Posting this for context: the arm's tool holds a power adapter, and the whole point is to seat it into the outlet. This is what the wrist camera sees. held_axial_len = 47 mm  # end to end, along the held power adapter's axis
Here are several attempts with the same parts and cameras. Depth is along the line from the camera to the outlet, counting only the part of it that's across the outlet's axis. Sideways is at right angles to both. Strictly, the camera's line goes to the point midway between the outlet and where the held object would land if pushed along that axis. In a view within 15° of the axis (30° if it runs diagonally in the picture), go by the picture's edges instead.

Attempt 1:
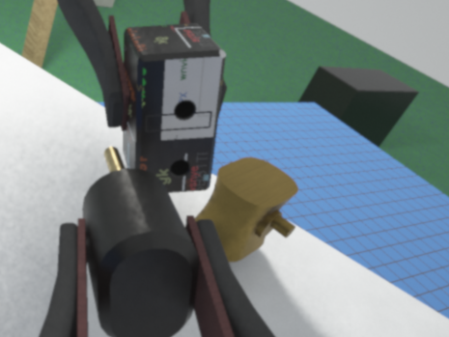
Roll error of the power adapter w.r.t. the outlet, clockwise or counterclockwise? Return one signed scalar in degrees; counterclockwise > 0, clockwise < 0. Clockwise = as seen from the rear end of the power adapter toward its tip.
0

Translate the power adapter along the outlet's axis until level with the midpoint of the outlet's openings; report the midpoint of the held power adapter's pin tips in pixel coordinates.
[110, 179]

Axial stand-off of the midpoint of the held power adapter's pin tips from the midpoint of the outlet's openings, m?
0.000 m

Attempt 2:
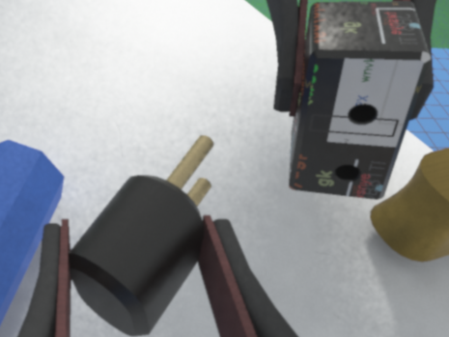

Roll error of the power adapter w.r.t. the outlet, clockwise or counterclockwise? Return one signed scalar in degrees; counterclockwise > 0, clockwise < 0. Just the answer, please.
-5

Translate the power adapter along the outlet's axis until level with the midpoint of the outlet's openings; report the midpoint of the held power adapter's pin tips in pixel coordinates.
[210, 144]

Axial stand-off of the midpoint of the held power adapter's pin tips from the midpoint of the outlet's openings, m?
0.008 m

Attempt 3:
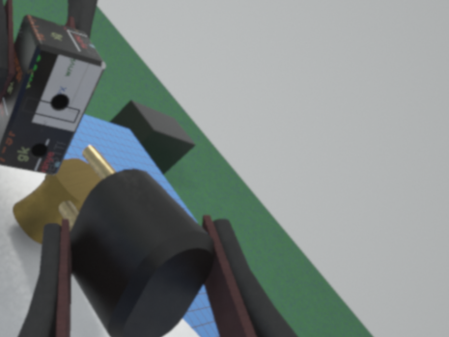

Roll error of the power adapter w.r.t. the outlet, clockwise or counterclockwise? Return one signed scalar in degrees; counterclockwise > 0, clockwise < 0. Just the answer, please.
-1

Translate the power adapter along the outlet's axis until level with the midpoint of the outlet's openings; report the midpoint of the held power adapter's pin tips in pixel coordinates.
[59, 134]

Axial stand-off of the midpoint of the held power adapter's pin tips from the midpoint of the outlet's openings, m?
0.024 m

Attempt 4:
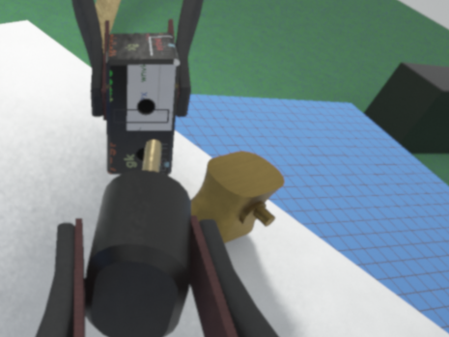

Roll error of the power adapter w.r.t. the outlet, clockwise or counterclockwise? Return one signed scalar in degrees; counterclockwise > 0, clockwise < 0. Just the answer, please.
-7

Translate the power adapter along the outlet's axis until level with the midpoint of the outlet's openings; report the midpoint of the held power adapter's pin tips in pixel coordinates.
[145, 123]

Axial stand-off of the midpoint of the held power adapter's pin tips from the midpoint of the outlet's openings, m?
0.028 m

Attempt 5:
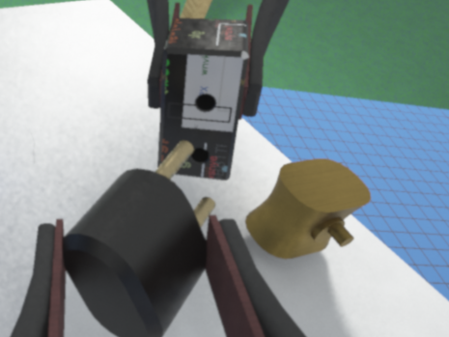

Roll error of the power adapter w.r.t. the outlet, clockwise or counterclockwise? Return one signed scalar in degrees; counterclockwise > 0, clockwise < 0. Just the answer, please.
24

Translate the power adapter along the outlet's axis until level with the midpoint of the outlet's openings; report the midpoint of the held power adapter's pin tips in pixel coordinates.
[202, 138]

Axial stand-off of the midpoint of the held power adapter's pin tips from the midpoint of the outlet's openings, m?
0.019 m

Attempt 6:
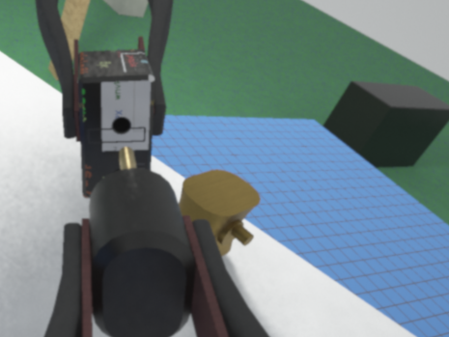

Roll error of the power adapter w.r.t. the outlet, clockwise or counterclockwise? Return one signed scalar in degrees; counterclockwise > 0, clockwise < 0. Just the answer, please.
0

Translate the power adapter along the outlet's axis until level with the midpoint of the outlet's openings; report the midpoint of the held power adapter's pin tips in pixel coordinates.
[121, 151]

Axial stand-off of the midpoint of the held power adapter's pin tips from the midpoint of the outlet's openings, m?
0.017 m

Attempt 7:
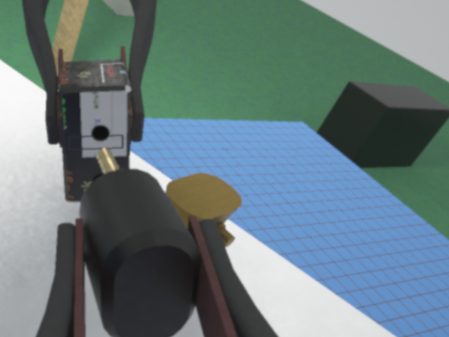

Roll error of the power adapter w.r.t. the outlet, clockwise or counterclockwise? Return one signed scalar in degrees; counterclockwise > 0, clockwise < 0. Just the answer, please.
0

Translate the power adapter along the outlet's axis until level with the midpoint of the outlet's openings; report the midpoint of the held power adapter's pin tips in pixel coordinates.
[101, 144]

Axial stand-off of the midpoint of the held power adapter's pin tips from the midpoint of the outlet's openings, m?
0.023 m
